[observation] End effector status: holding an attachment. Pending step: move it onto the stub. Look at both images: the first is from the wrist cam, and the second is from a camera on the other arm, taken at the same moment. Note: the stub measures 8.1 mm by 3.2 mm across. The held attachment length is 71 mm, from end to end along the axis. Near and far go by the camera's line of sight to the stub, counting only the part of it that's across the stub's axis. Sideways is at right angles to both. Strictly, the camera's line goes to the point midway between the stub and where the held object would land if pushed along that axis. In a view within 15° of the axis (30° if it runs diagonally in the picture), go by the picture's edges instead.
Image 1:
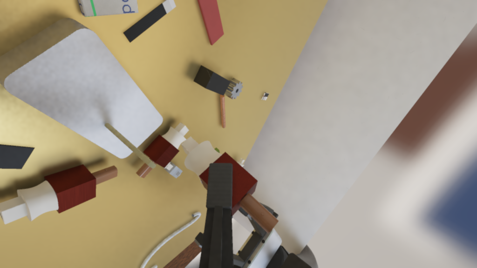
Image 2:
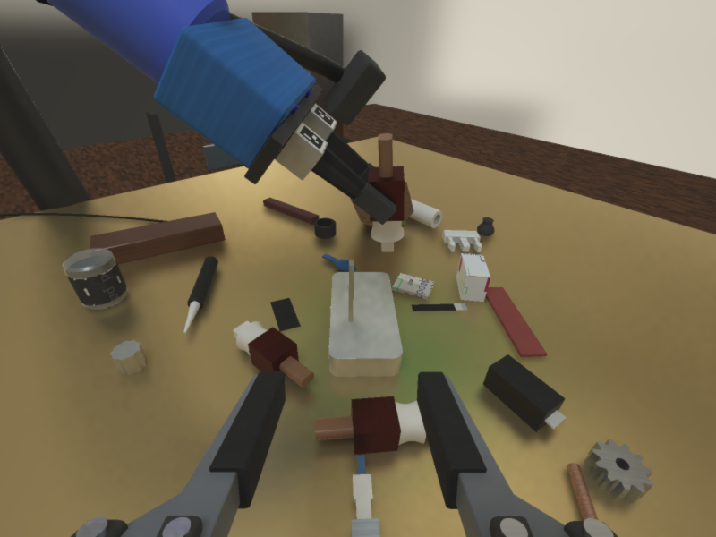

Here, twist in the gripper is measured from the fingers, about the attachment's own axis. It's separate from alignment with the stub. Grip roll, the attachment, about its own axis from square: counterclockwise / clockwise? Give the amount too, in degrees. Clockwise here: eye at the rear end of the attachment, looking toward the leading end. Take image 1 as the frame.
0°
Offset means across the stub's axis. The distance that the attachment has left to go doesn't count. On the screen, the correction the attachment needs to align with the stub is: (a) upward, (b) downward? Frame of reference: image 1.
(b) downward
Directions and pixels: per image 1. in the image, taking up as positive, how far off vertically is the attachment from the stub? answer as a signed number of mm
+23.9 mm
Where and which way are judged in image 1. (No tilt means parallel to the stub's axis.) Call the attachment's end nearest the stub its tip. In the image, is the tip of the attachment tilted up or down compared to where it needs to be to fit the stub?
up
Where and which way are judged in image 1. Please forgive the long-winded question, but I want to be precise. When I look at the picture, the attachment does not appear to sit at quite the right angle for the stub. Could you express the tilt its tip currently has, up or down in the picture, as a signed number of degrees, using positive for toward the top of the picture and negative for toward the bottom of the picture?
+6°
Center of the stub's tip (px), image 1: [152, 165]
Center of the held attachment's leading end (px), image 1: [187, 144]
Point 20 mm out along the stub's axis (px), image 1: [173, 183]
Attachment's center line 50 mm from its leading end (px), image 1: [244, 199]
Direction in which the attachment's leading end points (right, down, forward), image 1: [-0.72, -0.60, 0.35]
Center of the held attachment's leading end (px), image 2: [387, 246]
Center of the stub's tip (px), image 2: [351, 262]
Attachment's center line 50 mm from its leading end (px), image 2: [386, 174]
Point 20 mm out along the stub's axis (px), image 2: [351, 236]
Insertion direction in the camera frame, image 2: [-0.02, 0.82, 0.57]
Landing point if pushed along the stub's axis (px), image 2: [386, 260]
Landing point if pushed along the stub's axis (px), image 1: [176, 136]
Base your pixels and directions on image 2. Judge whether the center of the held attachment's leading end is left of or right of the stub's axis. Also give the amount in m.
Right, 0.0234 m
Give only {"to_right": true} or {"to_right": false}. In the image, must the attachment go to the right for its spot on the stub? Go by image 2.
{"to_right": false}
